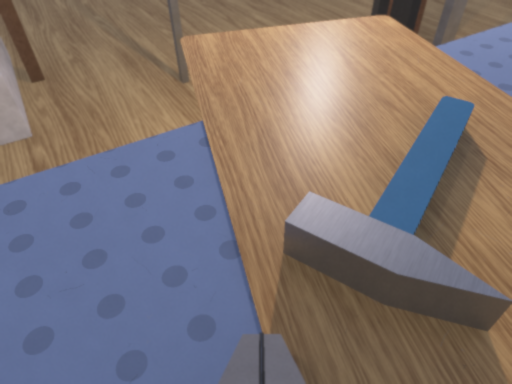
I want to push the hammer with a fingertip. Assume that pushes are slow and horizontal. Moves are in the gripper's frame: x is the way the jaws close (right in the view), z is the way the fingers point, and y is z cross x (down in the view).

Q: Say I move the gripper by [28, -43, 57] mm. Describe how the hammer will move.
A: It slides, and turns clockwise by about 25° (seen from above).
